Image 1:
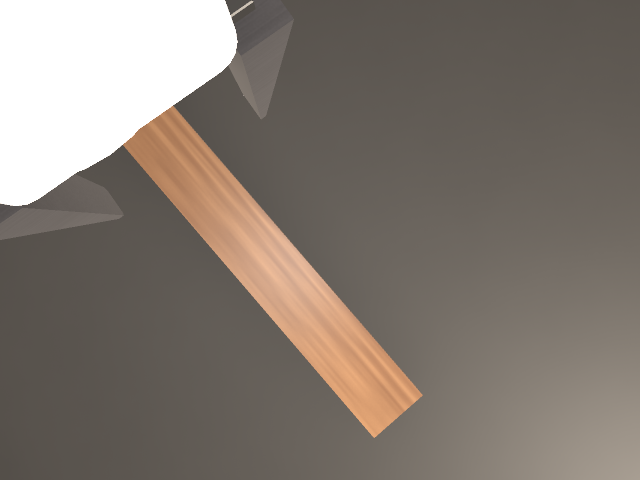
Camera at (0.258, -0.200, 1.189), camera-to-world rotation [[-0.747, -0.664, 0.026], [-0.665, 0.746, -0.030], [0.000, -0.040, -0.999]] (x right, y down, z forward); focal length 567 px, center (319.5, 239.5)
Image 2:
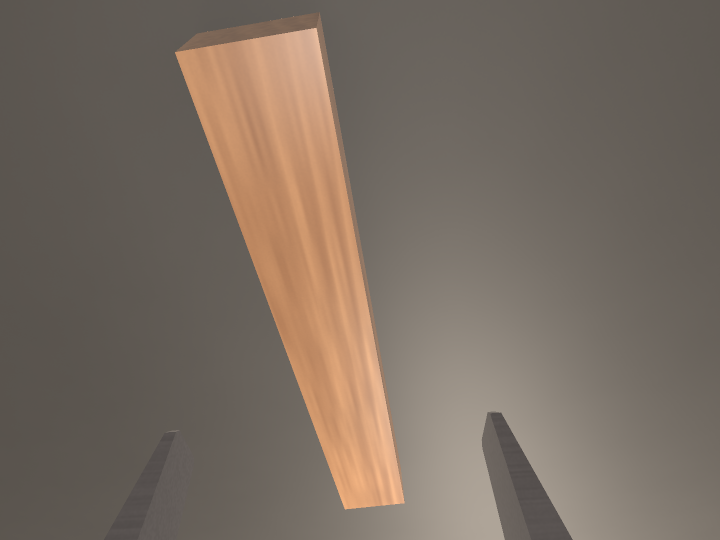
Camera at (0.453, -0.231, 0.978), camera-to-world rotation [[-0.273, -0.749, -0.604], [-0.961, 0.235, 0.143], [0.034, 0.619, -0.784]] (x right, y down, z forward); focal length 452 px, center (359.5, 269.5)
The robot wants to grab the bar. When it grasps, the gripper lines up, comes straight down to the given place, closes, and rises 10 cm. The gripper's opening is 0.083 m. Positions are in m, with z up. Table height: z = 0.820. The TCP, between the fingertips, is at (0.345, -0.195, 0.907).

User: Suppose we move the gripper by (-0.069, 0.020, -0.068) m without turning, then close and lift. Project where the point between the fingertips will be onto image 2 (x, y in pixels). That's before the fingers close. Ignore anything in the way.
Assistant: (340, 392)

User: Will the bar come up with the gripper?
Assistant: Yes

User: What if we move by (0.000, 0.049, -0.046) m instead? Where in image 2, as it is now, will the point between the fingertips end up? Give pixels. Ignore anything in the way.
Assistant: (212, 347)

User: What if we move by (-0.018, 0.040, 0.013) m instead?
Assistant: (224, 533)
